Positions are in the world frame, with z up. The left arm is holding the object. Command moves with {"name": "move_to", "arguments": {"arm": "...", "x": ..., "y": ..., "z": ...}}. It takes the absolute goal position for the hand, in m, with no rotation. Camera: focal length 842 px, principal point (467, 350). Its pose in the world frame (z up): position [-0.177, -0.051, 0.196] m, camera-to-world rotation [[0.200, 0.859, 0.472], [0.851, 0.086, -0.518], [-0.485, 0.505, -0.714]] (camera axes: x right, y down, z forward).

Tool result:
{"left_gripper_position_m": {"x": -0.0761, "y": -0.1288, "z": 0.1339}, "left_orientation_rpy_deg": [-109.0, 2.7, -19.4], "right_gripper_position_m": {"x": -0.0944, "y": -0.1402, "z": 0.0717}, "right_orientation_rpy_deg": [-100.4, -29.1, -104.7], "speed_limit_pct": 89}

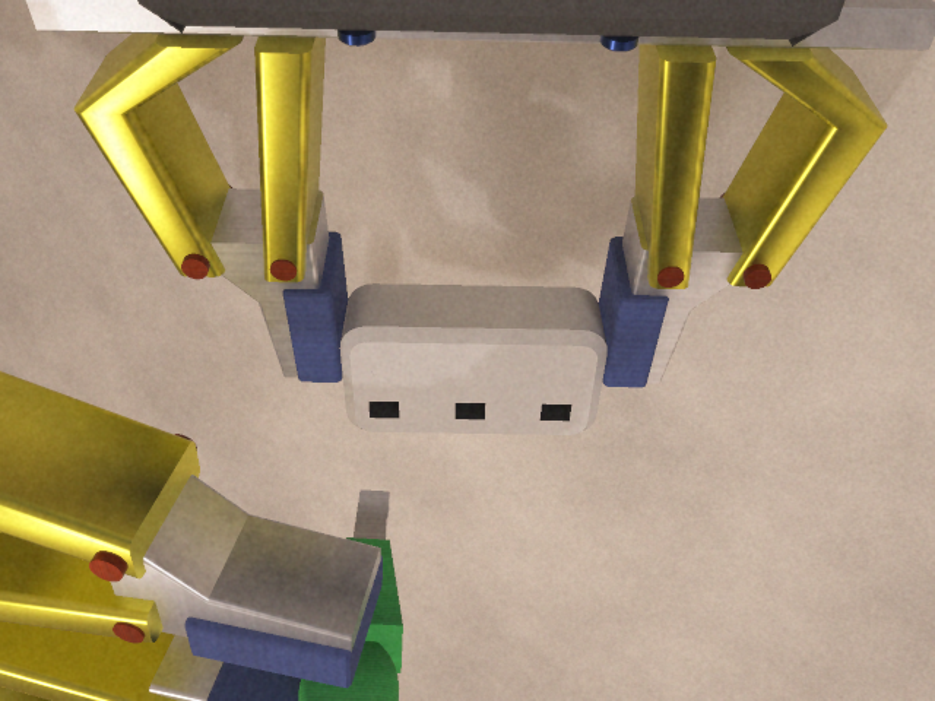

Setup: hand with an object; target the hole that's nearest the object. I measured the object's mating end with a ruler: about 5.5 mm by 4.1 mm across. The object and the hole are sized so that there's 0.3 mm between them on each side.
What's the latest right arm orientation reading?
[-100.4, -29.1, -104.7]
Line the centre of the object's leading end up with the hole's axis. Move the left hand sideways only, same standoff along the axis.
{"name": "move_to", "arguments": {"arm": "left", "x": -0.0786, "y": -0.1278, "z": 0.1339}}
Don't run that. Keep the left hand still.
{"name": "move_to", "arguments": {"arm": "left", "x": -0.0761, "y": -0.1288, "z": 0.1339}}
